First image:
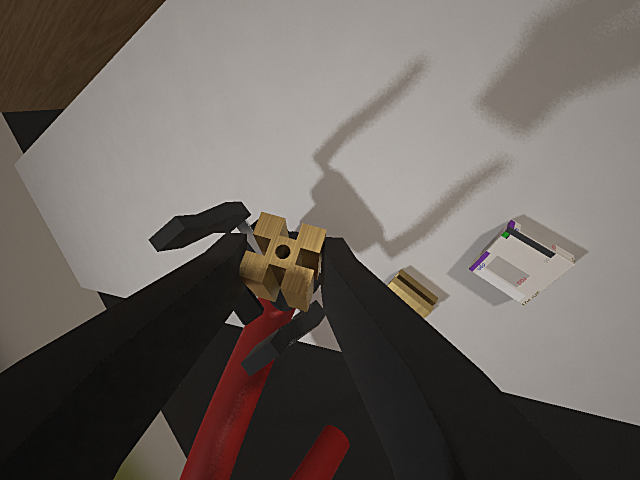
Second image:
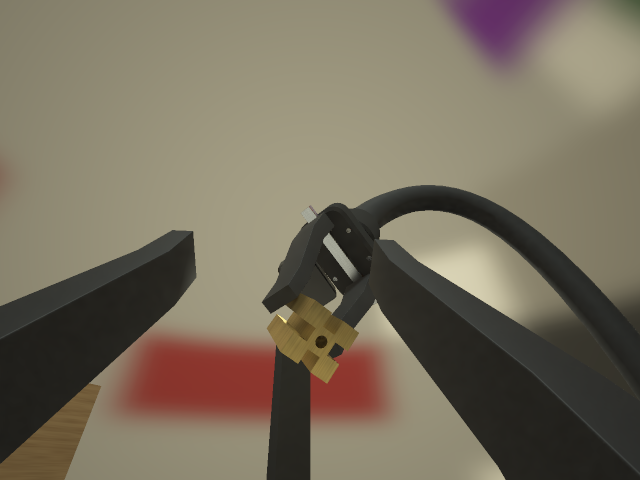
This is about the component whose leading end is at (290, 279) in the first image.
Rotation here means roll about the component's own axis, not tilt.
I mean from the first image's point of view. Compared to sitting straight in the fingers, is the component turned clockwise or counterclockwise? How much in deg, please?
Clockwise, 15°

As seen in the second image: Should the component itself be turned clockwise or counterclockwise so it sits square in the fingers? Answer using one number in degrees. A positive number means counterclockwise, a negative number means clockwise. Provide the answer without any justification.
-15

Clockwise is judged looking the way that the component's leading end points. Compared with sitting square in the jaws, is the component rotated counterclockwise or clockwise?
Clockwise
